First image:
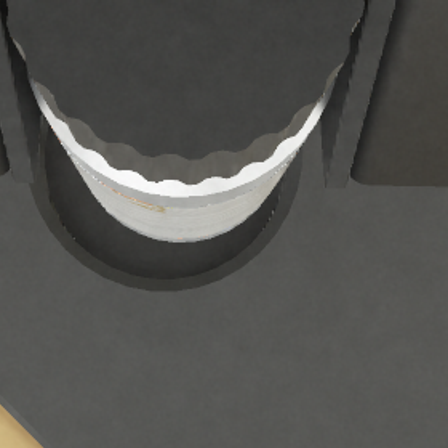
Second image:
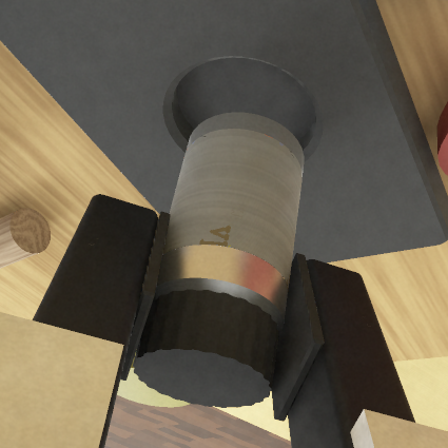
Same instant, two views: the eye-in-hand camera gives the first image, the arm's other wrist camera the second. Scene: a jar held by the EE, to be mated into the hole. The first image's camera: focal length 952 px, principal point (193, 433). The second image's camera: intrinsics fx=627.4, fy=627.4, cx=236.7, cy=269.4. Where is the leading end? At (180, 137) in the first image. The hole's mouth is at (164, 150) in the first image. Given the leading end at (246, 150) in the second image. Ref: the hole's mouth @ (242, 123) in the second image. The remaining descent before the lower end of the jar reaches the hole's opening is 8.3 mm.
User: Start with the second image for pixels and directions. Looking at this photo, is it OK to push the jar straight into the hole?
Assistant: Yes. It's lined up and straight, so push it straight in.
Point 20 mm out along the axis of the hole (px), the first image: (161, 119)
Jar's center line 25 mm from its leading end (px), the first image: (181, 90)
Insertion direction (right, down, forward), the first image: [-0.02, -0.11, 0.99]
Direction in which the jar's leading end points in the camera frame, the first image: [-0.02, -0.11, 0.99]
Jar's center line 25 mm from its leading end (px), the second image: (230, 234)
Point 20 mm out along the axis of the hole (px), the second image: (229, 185)
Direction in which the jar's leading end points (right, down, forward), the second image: [0.15, -0.83, 0.54]
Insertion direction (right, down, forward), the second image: [0.15, -0.83, 0.54]
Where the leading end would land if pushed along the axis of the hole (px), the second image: (251, 126)
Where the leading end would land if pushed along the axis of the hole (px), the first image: (180, 149)
